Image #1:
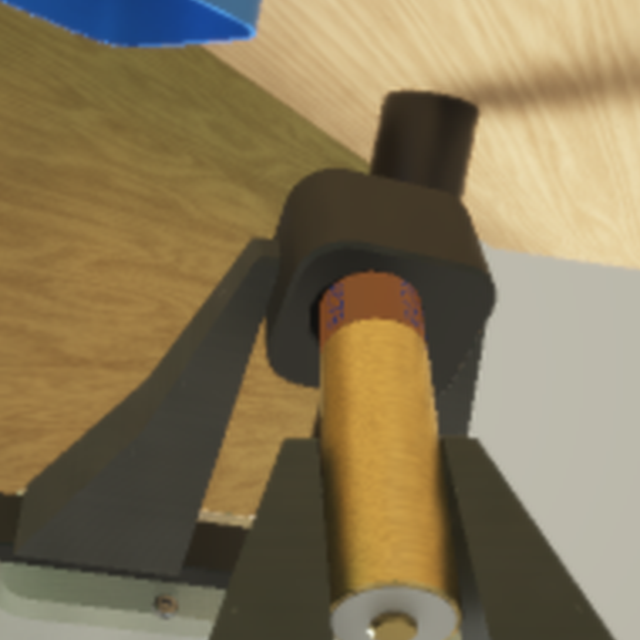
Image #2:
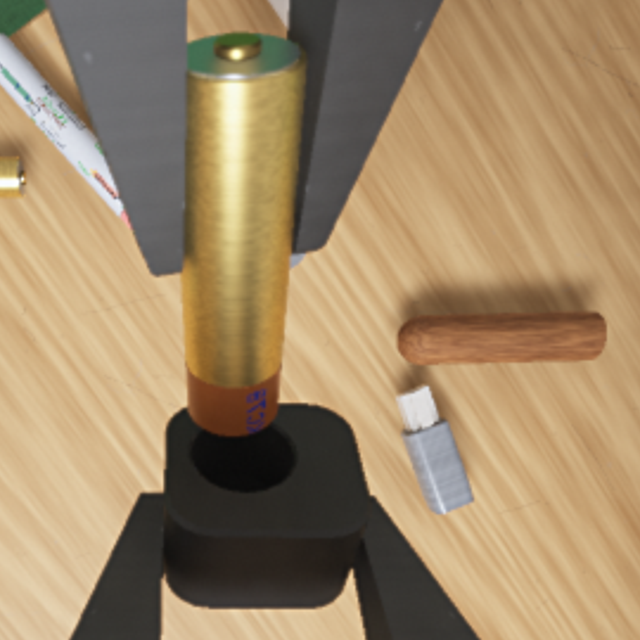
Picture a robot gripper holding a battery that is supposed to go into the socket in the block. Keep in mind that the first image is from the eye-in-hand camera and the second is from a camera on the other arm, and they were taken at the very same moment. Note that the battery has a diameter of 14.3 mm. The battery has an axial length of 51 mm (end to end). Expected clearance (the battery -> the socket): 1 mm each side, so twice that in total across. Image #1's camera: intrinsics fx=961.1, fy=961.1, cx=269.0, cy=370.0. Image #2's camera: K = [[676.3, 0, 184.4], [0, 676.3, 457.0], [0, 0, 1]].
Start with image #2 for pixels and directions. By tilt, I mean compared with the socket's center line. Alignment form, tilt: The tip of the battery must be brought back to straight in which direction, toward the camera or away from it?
The tip must be brought back 2° toward the camera.
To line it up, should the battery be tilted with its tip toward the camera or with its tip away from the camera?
Tilt it 2° with its tip toward the camera.
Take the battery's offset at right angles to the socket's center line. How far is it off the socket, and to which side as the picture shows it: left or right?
2.4 mm to the left
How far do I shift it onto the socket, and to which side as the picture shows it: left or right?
2.4 mm to the right
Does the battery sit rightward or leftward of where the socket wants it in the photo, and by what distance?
Leftward, 2.4 mm
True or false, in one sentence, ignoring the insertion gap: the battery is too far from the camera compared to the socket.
True, it is too far from the camera.
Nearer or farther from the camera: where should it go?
nearer
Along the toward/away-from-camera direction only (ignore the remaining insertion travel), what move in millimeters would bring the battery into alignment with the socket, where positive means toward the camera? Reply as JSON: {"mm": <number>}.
{"mm": 5.1}
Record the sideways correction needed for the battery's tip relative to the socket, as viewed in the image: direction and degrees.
Left, 4°
